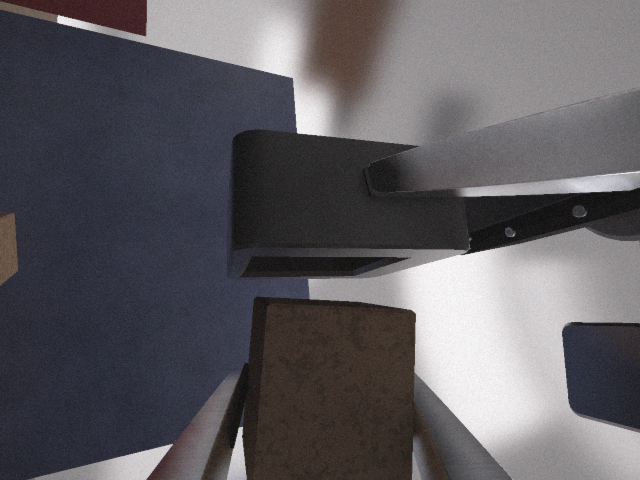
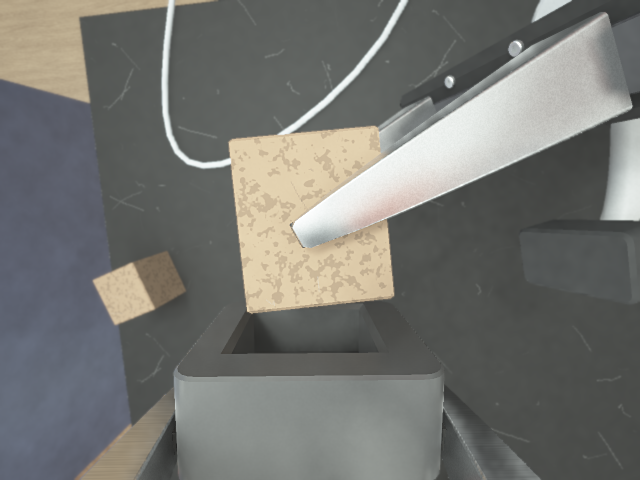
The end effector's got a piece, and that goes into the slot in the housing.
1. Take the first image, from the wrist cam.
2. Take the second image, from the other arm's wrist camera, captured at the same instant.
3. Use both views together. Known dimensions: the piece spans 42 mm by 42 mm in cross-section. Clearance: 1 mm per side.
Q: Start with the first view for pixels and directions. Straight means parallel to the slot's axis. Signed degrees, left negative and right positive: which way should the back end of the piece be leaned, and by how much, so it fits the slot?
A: +6°
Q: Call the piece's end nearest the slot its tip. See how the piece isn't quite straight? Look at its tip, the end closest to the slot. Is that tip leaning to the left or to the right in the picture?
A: Right
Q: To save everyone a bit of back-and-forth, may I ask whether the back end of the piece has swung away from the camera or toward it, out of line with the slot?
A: Away
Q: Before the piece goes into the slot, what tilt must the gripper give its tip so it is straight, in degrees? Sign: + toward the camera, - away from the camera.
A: -5°
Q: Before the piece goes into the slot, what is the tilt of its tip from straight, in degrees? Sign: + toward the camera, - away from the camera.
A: +5°
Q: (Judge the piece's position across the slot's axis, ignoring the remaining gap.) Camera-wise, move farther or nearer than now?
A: Farther
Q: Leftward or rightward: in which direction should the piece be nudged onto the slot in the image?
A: Leftward
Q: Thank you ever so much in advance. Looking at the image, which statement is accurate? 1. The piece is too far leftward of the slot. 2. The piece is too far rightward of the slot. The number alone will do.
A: 2
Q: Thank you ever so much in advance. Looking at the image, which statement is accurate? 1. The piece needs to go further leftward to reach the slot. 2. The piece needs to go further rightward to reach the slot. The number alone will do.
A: 1
